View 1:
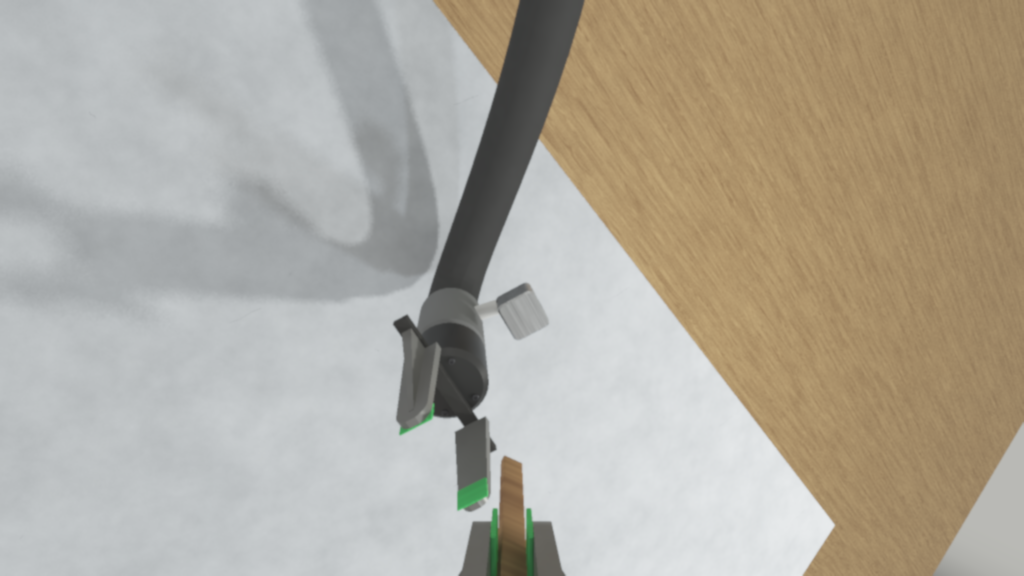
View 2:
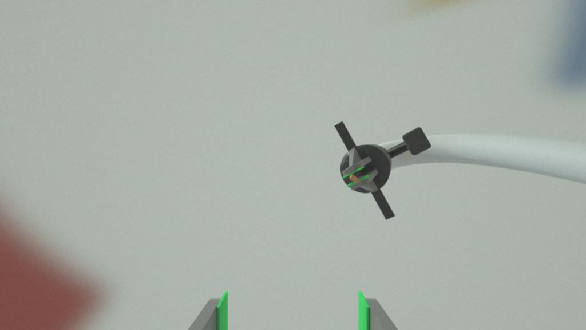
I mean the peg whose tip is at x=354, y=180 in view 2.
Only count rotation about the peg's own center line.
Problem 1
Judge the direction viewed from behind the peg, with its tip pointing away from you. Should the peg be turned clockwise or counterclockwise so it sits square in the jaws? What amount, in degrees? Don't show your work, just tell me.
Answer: 26° counterclockwise
